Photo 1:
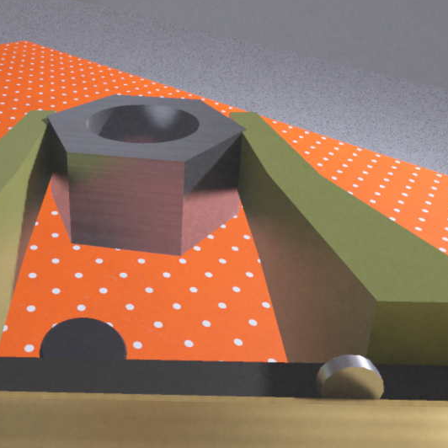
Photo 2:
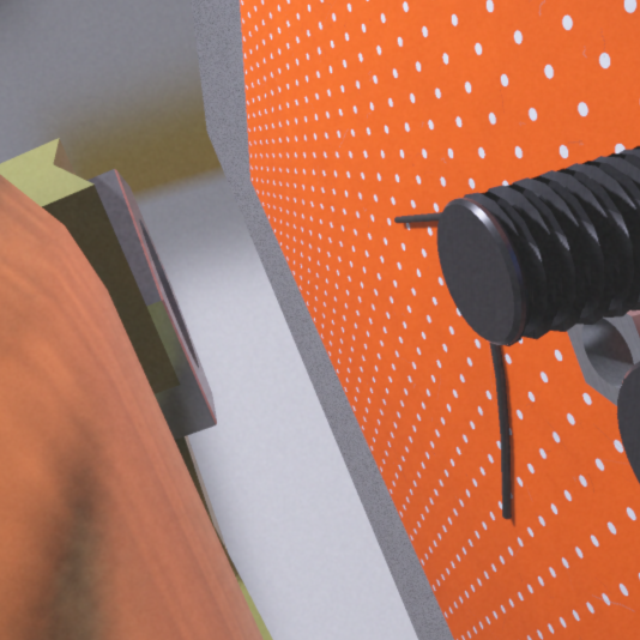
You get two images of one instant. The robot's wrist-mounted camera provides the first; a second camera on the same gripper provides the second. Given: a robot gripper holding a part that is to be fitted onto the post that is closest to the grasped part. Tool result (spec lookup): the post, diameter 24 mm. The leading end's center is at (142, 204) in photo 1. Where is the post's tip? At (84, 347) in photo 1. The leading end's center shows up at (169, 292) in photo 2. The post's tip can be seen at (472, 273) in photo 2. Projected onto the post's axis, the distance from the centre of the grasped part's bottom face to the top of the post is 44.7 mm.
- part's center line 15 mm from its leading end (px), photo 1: (142, 144)
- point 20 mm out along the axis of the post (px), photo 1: (90, 287)
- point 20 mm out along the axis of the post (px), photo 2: (341, 309)
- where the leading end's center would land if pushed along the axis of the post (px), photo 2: (460, 210)
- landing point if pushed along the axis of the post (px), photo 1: (121, 348)
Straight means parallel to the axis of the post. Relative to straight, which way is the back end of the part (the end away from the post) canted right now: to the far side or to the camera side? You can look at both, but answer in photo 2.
Far side
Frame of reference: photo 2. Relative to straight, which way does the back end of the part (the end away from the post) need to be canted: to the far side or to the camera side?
Camera side
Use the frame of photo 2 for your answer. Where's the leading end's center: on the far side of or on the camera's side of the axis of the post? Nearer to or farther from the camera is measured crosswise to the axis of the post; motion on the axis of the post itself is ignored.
camera's side
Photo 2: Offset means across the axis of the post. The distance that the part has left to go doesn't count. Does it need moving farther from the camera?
Yes.
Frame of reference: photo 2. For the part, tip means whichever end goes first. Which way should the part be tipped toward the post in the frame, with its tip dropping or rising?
dropping
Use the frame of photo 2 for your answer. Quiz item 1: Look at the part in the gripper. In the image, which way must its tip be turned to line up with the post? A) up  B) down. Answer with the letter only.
B
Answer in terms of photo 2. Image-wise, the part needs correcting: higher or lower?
Lower
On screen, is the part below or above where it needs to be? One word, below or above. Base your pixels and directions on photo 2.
above
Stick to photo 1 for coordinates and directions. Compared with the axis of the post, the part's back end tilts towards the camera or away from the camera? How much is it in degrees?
2° away
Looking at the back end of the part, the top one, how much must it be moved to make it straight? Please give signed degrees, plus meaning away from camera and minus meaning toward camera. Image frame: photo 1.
-2°
